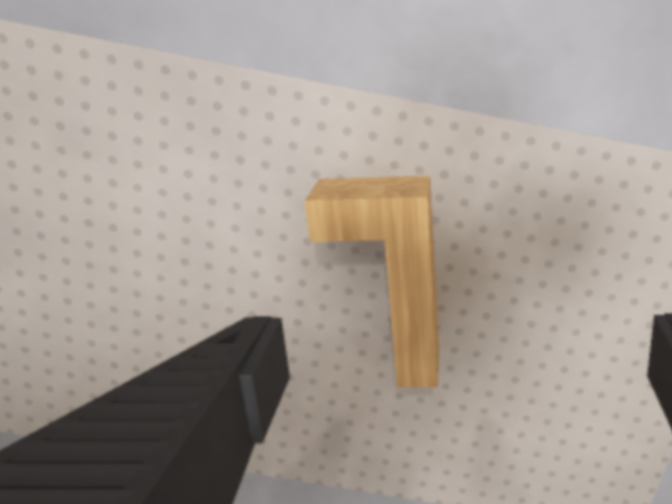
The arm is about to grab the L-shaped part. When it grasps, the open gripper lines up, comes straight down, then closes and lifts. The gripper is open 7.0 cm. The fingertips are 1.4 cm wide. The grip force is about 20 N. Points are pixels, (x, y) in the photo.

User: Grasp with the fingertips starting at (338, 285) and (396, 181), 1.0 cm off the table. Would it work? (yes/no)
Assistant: no
